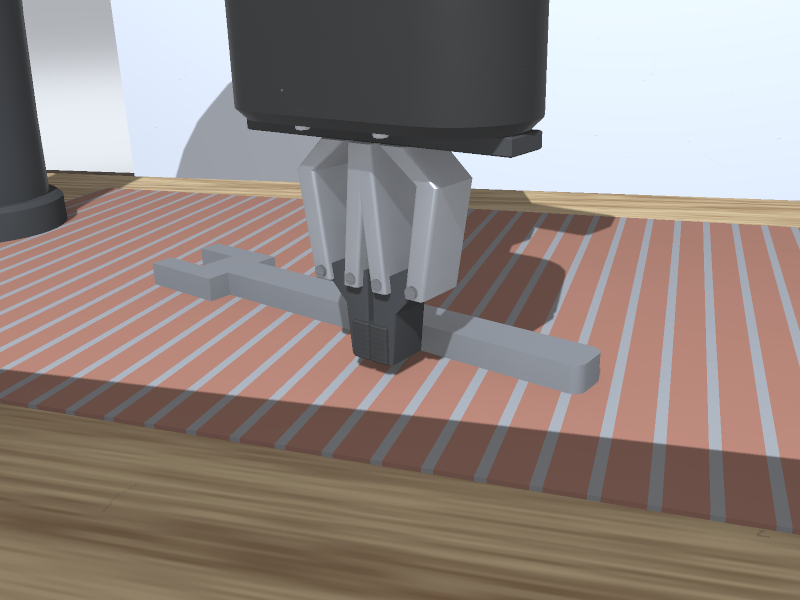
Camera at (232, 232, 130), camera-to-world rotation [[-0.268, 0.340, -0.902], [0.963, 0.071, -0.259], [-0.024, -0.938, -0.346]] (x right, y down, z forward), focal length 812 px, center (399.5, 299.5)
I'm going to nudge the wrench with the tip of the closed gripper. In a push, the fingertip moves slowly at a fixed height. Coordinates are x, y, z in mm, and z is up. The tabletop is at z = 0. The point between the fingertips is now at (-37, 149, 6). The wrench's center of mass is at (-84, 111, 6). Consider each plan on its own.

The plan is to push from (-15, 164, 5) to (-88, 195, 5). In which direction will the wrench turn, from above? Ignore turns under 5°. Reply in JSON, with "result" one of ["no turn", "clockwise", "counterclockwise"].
{"result": "counterclockwise"}

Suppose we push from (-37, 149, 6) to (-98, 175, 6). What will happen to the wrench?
It slides, and turns counterclockwise by about 25° (seen from above).

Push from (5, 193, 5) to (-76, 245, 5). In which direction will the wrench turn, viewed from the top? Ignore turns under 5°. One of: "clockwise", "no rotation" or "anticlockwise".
anticlockwise

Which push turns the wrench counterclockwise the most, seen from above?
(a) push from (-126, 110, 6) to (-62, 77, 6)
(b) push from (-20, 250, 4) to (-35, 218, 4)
(a)

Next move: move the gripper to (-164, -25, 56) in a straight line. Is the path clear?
Yes.
